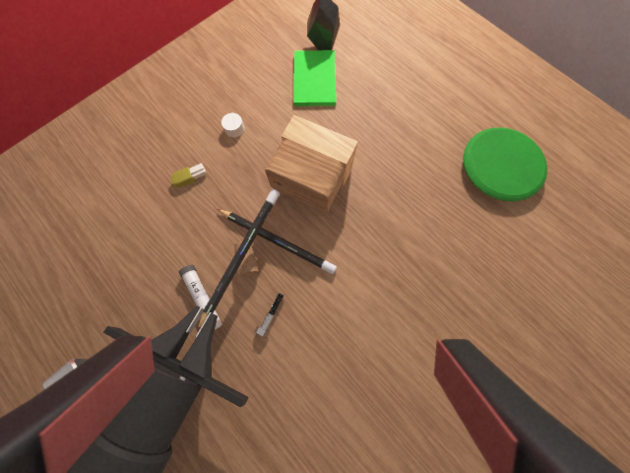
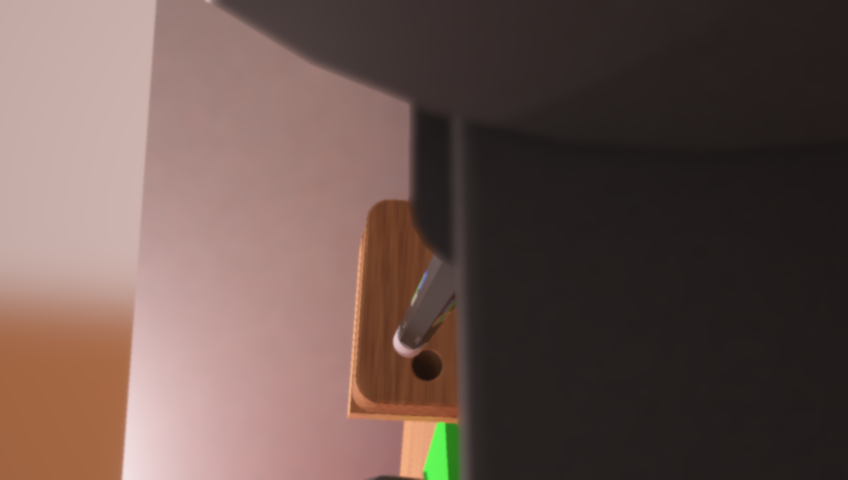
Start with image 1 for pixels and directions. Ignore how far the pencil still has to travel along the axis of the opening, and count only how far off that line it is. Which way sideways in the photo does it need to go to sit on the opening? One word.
left

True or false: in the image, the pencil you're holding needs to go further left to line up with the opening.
True

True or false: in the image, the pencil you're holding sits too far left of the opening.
False

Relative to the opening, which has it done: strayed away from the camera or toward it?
toward
